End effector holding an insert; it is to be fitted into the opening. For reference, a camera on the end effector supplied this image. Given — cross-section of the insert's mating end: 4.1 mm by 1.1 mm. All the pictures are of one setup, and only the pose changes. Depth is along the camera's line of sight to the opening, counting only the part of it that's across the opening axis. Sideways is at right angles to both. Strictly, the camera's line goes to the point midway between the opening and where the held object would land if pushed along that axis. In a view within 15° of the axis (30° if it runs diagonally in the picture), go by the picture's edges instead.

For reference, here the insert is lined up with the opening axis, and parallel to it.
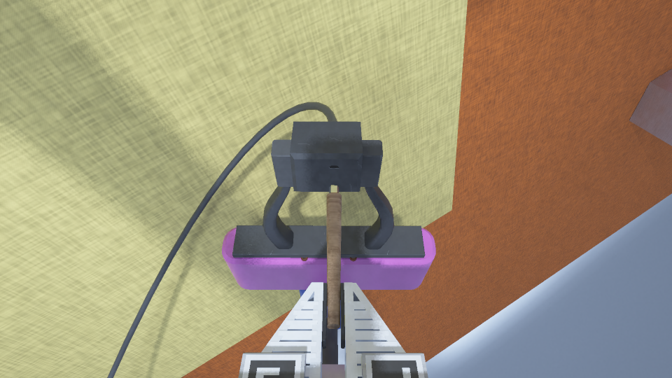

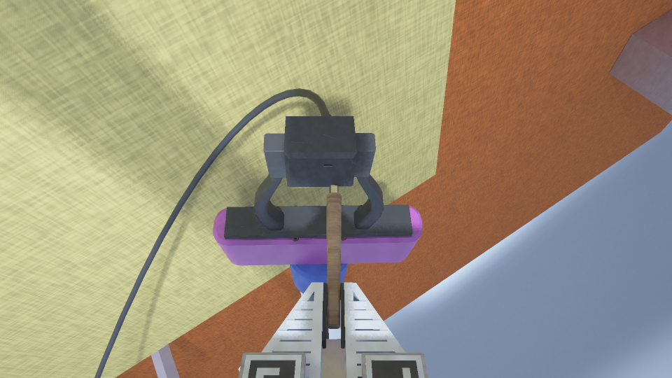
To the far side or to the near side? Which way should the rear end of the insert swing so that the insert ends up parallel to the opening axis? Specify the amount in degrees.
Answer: Far side, 7.1°
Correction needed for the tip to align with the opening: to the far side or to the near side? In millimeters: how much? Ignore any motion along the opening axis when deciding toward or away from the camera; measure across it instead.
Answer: Far side, 1.3 mm
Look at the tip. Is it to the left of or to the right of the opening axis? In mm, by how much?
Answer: Right, 2.2 mm
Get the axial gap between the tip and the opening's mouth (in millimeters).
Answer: 12.7 mm

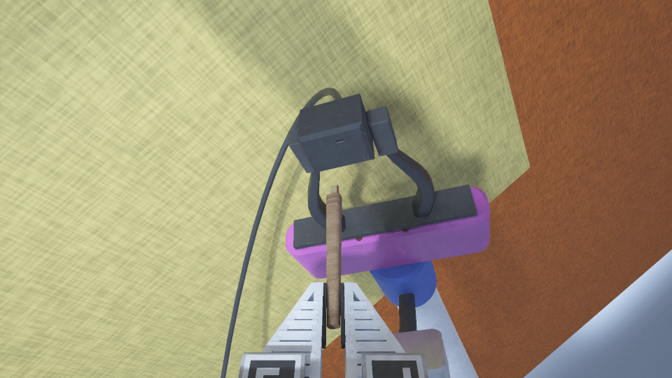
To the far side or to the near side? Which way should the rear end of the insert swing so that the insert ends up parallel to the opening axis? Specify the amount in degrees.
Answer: 0.0°
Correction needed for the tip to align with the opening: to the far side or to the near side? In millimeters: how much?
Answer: Near side, 0.9 mm
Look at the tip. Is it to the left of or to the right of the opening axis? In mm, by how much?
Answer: Left, 2.8 mm
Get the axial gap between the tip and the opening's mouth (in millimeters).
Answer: 28.8 mm

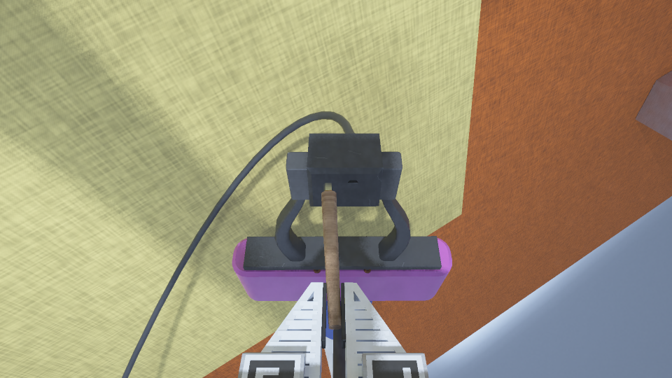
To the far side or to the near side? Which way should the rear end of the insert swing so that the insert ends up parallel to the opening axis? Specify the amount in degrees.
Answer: Near side, 2.1°
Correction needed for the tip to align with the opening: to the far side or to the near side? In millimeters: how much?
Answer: Far side, 0.7 mm
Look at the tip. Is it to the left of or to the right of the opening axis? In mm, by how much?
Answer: Left, 10.5 mm
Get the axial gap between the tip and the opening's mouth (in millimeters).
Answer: 1.6 mm

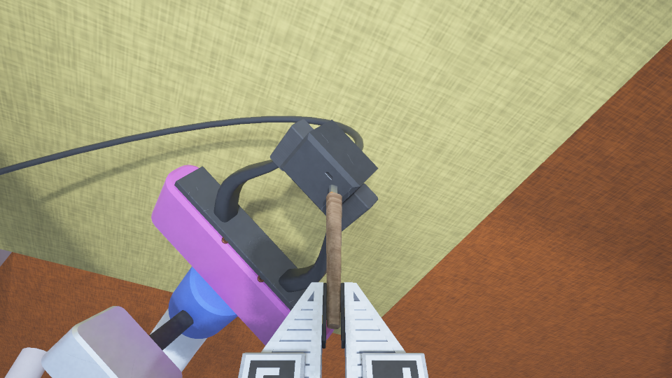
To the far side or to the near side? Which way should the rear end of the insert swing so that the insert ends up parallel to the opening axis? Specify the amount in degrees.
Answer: Far side, 1.1°
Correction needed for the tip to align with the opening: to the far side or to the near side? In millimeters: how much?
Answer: Far side, 0.4 mm
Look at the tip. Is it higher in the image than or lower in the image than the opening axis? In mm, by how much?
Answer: Lower, 4.8 mm
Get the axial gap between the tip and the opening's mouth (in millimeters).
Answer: 3.0 mm

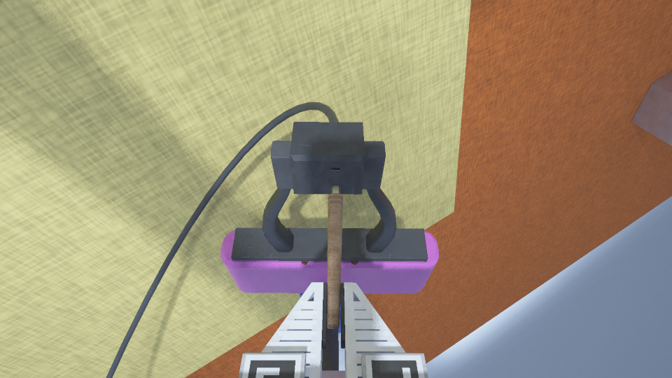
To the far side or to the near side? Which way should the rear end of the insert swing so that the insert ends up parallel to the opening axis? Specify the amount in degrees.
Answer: Far side, 0.4°
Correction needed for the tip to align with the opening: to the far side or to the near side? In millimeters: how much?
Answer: Near side, 3.6 mm
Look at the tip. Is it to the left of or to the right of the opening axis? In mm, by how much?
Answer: Right, 0.2 mm
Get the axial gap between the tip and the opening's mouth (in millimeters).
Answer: 7.2 mm

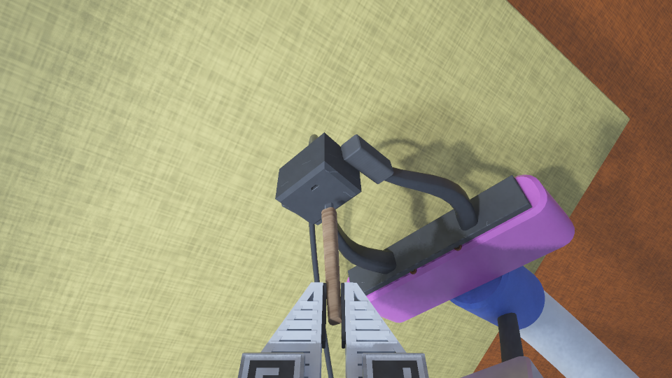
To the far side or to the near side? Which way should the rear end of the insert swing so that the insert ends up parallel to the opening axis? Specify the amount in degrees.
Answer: Far side, 6.7°
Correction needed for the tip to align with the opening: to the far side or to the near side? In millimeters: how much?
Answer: Near side, 3.7 mm
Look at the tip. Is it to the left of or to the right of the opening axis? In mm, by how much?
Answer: Right, 6.4 mm
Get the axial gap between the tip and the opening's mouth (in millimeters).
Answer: 7.0 mm

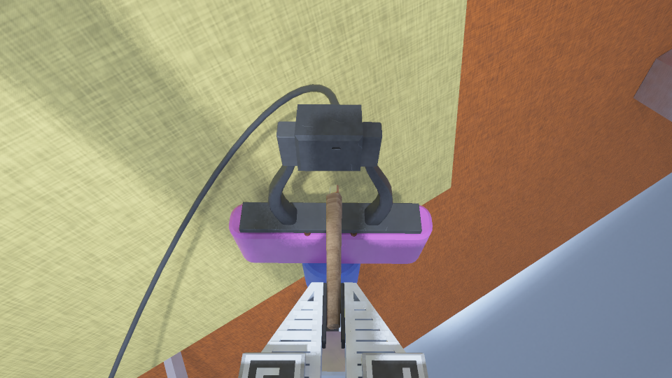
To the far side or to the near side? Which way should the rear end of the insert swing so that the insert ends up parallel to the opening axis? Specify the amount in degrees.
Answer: Far side, 3.4°
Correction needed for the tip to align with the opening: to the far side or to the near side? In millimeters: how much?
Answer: Far side, 3.3 mm
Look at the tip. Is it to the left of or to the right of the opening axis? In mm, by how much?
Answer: Left, 0.8 mm
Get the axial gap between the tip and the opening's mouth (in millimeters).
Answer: 26.4 mm
